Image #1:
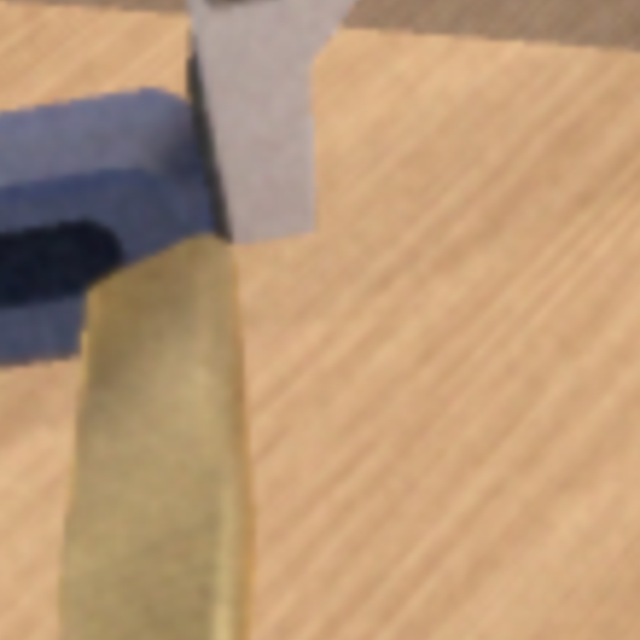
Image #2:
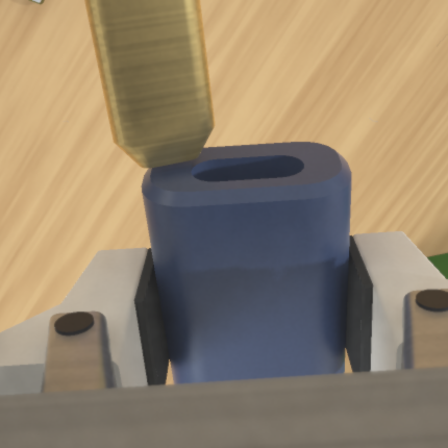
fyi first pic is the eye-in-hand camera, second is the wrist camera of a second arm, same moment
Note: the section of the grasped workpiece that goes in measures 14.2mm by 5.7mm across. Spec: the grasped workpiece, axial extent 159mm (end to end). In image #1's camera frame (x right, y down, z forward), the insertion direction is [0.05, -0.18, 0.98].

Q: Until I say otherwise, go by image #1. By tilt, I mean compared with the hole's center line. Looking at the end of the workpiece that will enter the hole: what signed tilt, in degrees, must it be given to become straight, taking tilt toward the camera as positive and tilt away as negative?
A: -3°
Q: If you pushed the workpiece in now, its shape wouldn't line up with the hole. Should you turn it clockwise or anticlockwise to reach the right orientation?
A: Turn it clockwise.
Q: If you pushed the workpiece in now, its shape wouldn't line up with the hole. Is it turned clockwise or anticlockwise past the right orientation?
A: It's turned anticlockwise past it.
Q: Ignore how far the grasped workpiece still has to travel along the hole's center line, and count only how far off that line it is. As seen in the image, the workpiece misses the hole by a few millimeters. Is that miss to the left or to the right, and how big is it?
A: To the right, 10.7 mm
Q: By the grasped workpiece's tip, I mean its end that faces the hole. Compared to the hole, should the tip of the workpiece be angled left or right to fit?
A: Right.
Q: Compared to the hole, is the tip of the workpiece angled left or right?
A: Left.
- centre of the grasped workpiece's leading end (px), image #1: [161, 272]
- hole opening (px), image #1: [38, 265]
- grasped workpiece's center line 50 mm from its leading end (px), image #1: [158, 510]
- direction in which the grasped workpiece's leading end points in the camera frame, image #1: [0.00, -0.25, 0.97]
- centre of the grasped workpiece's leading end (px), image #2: [169, 160]
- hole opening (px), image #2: [247, 168]
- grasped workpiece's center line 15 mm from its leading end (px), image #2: [151, 49]
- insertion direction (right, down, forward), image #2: [0.05, 0.83, 0.55]
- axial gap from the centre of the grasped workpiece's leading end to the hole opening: 1.0 mm
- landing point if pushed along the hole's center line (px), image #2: [170, 166]
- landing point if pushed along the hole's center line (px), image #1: [162, 269]
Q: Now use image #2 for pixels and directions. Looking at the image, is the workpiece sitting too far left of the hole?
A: Yes
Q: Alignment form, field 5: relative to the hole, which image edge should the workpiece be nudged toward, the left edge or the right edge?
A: Right edge
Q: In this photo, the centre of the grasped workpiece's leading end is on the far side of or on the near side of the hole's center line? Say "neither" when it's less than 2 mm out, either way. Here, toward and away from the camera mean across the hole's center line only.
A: far side
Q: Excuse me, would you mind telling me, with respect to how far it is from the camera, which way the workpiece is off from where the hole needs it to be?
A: Too far from the camera
